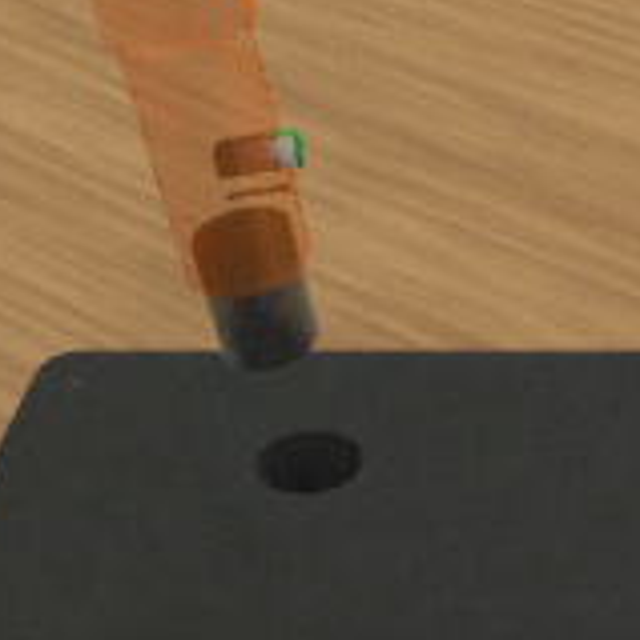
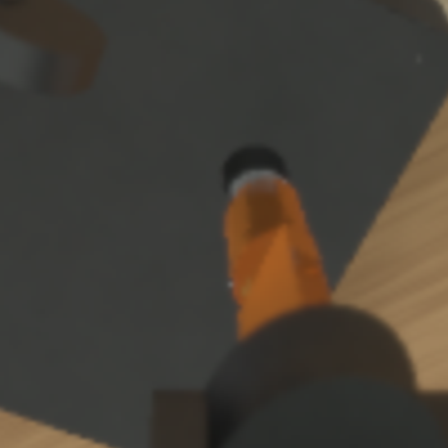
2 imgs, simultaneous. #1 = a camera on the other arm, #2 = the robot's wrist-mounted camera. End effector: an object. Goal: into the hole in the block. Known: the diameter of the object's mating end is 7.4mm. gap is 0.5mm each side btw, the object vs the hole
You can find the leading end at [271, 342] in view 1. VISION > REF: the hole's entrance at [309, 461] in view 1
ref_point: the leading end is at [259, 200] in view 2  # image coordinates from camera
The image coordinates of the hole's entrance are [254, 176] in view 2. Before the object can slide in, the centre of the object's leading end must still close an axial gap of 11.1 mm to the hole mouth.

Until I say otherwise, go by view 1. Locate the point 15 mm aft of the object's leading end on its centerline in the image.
[222, 170]

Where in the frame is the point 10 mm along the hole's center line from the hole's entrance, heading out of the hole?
[301, 349]

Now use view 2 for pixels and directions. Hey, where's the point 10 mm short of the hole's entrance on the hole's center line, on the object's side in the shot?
[258, 213]

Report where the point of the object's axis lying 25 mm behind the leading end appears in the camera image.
[273, 272]

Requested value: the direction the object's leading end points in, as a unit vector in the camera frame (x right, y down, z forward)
[0.00, -0.43, 0.91]

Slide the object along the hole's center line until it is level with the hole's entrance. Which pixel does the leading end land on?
[254, 159]

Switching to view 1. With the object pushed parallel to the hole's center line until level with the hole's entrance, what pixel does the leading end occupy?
[281, 468]

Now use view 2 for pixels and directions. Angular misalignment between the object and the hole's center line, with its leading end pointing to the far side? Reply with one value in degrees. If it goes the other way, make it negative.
10.0

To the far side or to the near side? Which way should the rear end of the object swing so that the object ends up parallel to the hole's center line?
Far side

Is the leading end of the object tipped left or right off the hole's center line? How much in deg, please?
1.4 deg left

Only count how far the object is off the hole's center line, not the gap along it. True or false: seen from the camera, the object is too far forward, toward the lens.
True

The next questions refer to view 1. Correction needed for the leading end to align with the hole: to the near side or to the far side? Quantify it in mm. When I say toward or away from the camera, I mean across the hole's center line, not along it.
0.6 mm to the far side

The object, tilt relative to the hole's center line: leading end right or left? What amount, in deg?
9.8 deg right

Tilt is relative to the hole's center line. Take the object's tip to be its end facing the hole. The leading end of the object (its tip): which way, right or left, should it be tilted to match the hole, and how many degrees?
Left, 9.8°
